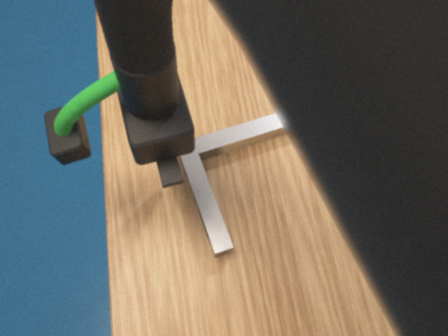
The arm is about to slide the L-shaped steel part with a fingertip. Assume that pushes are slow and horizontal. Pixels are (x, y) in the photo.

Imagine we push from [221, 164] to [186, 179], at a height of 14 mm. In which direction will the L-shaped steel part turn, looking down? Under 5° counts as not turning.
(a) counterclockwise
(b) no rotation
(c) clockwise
b
